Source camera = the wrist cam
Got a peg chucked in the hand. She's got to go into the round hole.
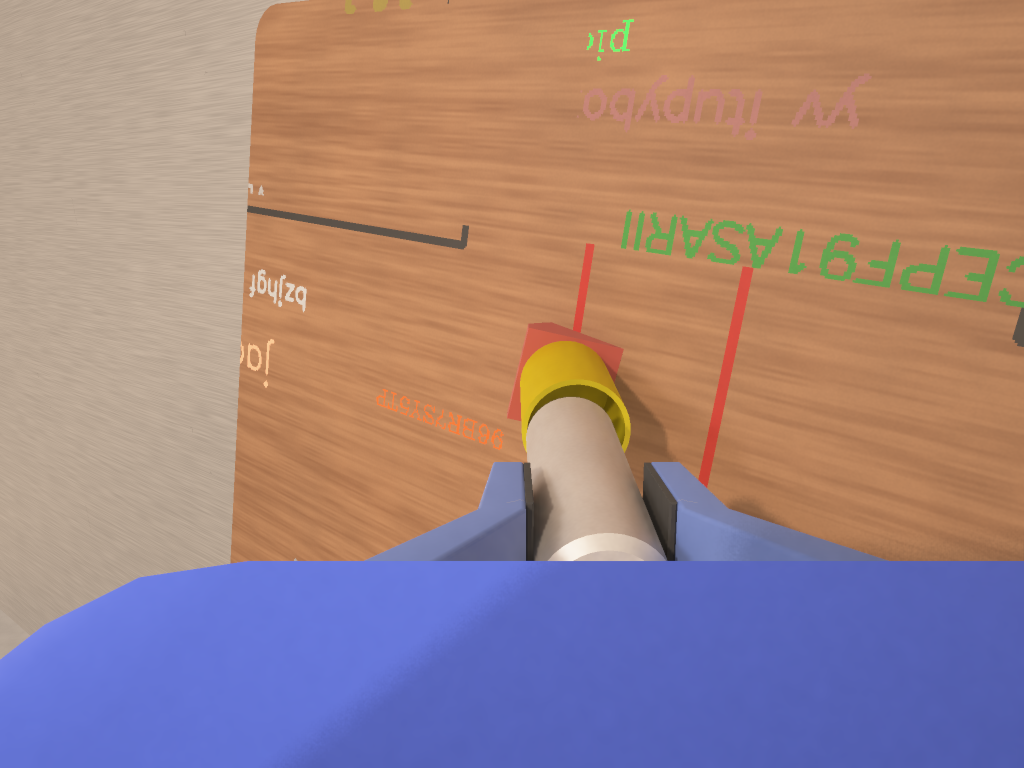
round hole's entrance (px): (576, 431)
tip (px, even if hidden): (569, 436)
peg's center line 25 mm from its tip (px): (578, 475)
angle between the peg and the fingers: 7 degrees
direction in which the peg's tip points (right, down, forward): [0.00, -0.29, 0.96]
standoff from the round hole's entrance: 6.3 mm
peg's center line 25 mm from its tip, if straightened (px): (578, 475)
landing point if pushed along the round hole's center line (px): (568, 428)
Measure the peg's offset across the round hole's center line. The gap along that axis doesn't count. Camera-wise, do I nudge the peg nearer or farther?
farther
